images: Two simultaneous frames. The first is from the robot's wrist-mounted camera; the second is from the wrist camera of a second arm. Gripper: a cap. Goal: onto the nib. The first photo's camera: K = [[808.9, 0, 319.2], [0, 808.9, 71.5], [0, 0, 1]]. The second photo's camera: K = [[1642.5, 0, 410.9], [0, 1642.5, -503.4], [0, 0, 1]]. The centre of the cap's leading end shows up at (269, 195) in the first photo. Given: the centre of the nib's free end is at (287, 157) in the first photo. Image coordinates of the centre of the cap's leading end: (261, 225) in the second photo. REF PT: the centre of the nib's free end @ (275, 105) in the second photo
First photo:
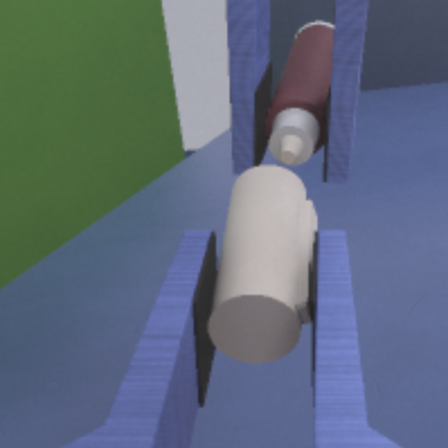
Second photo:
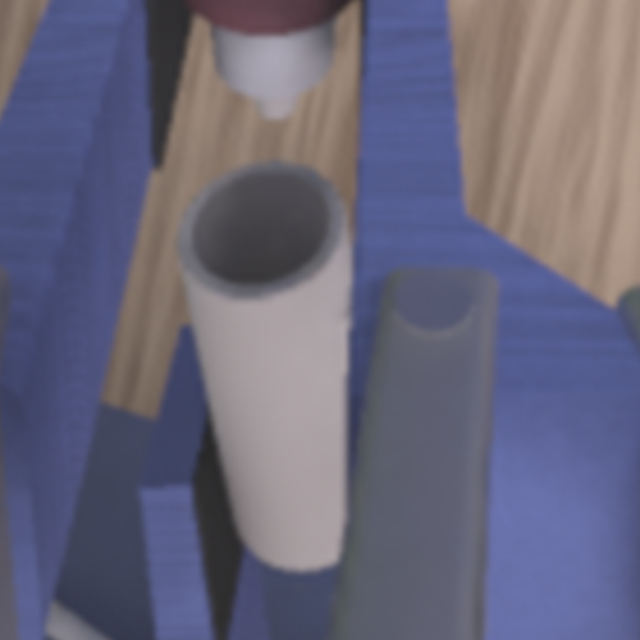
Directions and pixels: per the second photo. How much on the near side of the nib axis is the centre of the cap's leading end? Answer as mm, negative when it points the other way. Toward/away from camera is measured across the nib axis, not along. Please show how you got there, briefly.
The second photo: leading end at (261, 225), nib at (275, 105)
The first photo: leading end at (269, 195), nib at (287, 157)
Let g be the gap along the axis, d the offset away from the second photo's camera, and s the offset to the right in the second photo
s ≈ -1.7 mm
In the second photo it looks 11.0 mm out along the axis: 0.75 g - 0.66 d = 11.0
In the first photo it looks 9.2 mm out along the axis: 0.51 g + 0.85 d - 0.1 s = 9.2
Solving: g = 15.7 mm, d = 1.2 mm
Final answer: -1.2
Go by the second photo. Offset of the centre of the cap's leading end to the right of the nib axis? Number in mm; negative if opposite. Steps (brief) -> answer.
Leading end at (261, 225), nib at (275, 105)
Gap along the axis ≈ 15.7 mm
Pushed straight on, it lands at (257, 97)
Its miss has a component of 18.4 px left
Scale that way ≈ 10.66 px/mm
Offset = 18.4 / 10.66 = 1.7 mm
Final answer: -1.7
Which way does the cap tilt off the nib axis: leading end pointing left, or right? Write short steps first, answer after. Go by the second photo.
Leading end at (261, 225)
30 mm back along its center line: (298, 429)
If it were straight, that would be at (268, 446)
The difference has a component of 30.7 px right
At about 9.56 px/mm, that's 30.7 / 9.56 = 3.2 mm
Its rear end leans asin(3.2 / 30) = 6° that way, so its leading end points left
Final answer: left
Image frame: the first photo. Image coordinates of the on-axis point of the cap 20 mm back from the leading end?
(262, 254)
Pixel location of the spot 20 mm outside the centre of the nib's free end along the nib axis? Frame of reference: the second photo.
(280, 267)
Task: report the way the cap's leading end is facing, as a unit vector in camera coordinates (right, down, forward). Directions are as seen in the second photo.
[-0.09, -0.90, -0.42]
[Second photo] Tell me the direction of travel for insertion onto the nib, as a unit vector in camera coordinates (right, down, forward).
[0.01, -0.93, -0.36]
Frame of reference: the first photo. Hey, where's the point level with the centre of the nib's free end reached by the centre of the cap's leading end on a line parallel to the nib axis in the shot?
(280, 160)
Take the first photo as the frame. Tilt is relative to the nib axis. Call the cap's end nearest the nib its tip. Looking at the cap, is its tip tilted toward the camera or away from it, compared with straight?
toward
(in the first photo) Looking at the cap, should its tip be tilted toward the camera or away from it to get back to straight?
away
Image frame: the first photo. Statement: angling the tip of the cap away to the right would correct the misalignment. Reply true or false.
true
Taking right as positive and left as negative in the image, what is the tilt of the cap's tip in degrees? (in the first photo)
-6°
